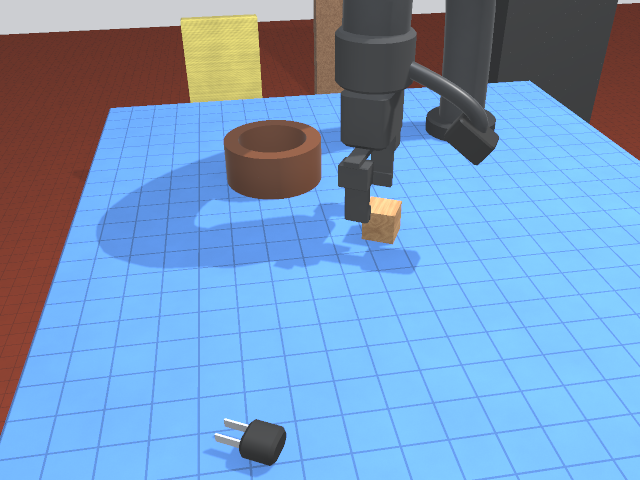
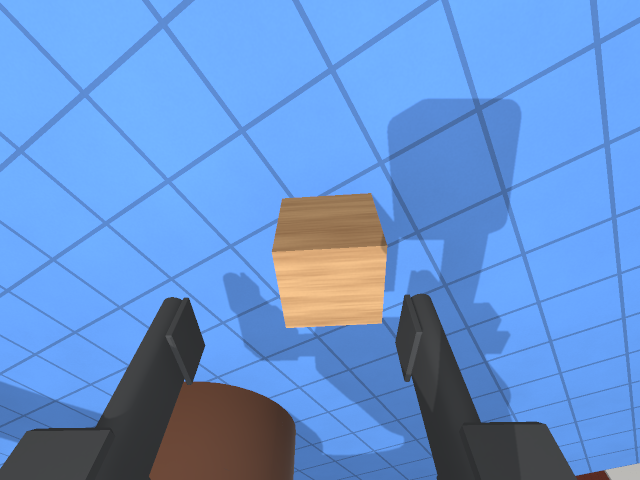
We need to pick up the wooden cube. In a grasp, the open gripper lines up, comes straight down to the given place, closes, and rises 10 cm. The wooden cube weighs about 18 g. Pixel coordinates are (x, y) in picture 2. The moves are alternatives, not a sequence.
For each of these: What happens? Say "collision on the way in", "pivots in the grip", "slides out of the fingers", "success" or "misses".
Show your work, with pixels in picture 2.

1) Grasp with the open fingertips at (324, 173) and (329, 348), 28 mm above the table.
Way in: clear.
The fingers overlap it by 3 mm from their tips.
Width at the pads: 30 mm
Once gripped, the pads press on it head-on.
Weight: about 18 g
Center of mass: (329, 258), 1 mm horizontally from the middle of where it's gripped
The pads can hold that.
Answer: success

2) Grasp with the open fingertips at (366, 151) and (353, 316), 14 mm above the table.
Way in: clear.
The fingers overlap it by 17 mm from their tips.
Width at the pads: 31 mm
Once gripped, the pads press on it head-on.
Weight: about 18 g
Center of mass: (329, 258), 10 mm horizontally from the middle of where it's gripped
The pads can hold that.
Answer: success
